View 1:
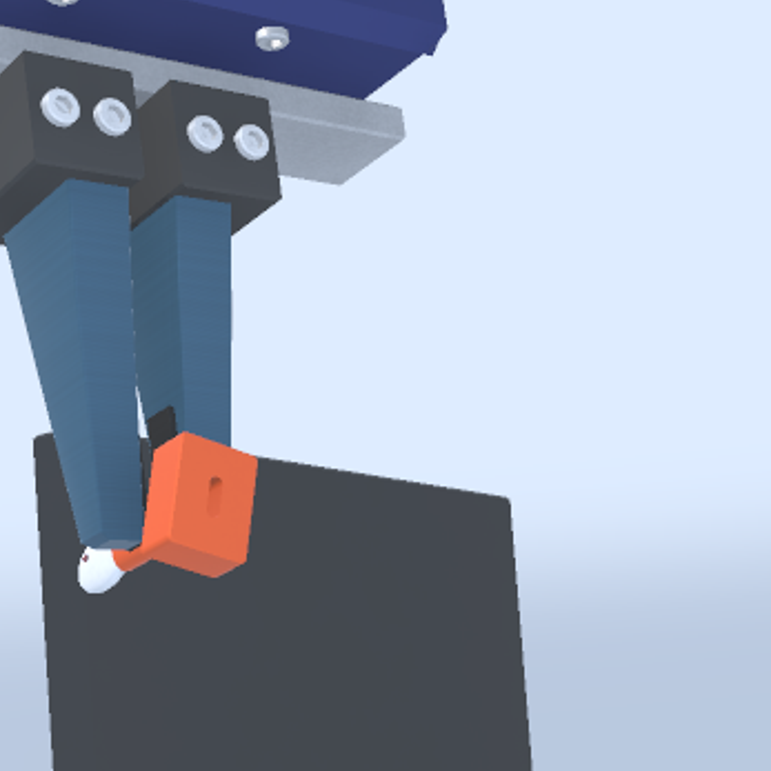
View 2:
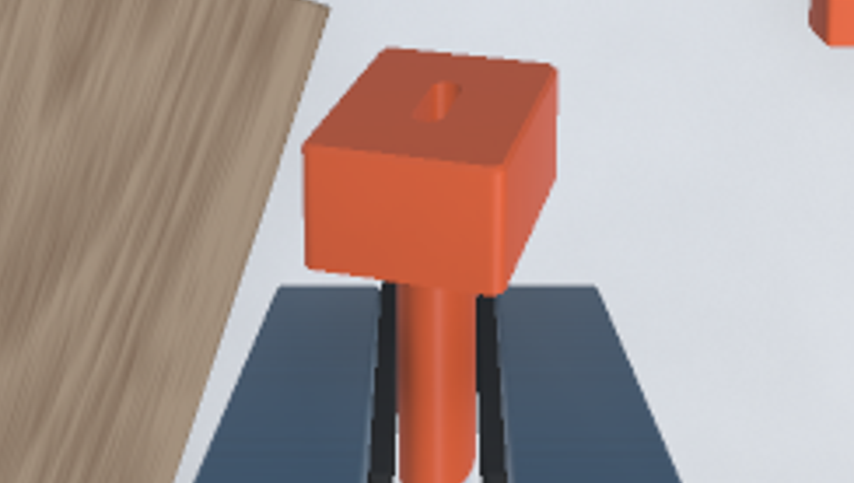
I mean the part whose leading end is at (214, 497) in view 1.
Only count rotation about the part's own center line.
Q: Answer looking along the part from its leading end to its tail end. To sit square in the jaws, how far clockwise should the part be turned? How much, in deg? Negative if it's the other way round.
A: -15.5
